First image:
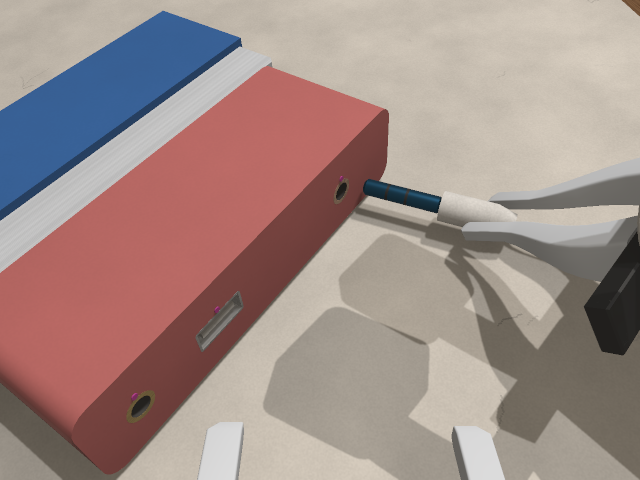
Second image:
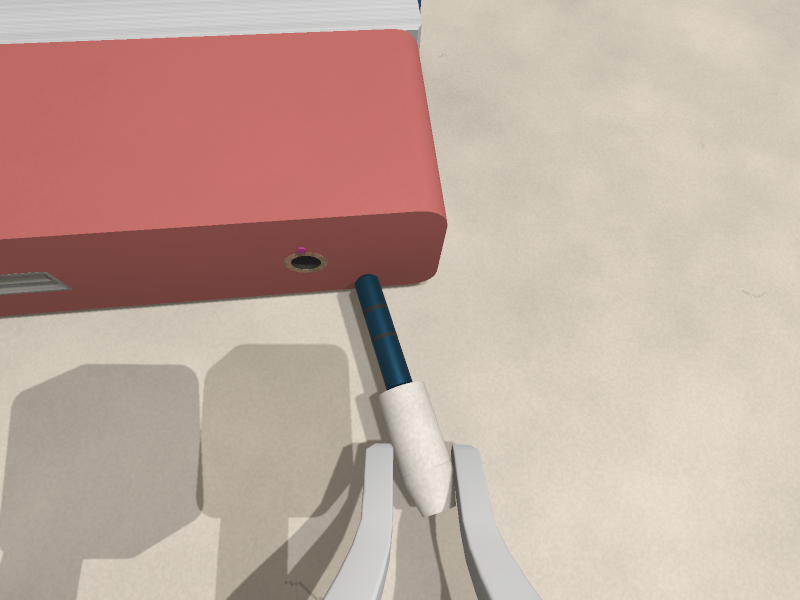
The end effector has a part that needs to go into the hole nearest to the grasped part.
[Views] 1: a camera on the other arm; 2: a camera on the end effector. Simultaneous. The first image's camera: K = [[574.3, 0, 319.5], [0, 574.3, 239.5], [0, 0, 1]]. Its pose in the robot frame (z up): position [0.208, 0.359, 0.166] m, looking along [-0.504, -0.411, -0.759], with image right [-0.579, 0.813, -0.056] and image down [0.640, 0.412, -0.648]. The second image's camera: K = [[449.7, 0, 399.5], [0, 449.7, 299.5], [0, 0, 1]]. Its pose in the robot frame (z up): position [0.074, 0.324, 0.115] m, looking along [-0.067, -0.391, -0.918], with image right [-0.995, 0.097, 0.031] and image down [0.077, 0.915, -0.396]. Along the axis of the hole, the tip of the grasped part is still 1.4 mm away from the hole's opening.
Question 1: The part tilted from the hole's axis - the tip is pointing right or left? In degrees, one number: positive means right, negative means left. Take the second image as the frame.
-11.8

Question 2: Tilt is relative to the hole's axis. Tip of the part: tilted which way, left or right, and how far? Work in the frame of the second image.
11.8° to the left

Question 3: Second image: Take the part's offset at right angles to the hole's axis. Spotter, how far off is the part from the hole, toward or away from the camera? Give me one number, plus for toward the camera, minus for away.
-7.0 mm
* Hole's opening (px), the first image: (341, 191)
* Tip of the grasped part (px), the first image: (364, 186)
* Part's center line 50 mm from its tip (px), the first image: (496, 219)
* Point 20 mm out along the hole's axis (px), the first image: (389, 212)
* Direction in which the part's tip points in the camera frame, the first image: [-0.92, -0.27, 0.30]
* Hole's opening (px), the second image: (306, 262)
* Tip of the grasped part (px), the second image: (365, 278)
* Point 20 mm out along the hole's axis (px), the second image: (307, 342)
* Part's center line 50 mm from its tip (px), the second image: (429, 479)
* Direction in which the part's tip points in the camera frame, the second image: [-0.30, -0.88, 0.37]
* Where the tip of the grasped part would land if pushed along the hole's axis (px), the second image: (364, 273)
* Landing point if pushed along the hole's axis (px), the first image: (361, 184)
